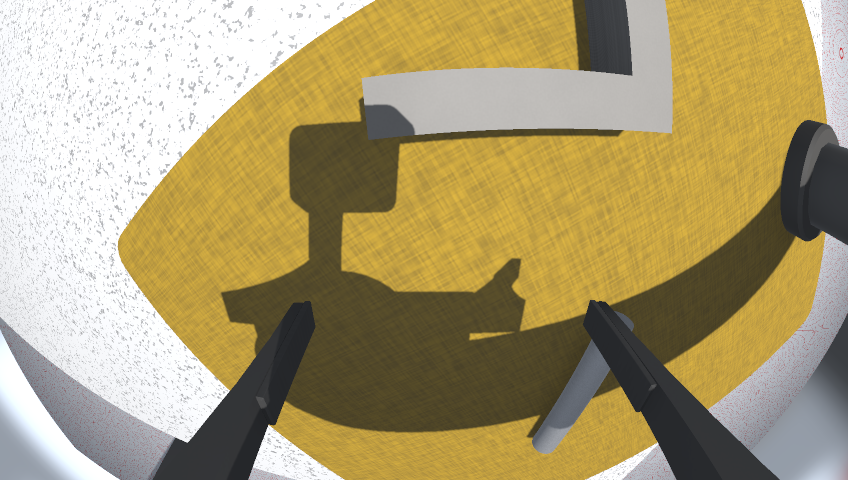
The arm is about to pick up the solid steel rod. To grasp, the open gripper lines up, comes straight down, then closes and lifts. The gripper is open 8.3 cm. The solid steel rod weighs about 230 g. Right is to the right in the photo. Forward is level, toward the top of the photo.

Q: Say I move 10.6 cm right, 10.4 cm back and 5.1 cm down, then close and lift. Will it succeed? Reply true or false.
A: true

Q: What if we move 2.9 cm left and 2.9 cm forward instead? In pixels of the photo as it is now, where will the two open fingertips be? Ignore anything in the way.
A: [208, 222] and [507, 223]

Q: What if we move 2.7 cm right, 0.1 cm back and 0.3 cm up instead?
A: [404, 325] and [654, 312]

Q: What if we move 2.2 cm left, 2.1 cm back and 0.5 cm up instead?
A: [262, 369] and [513, 377]
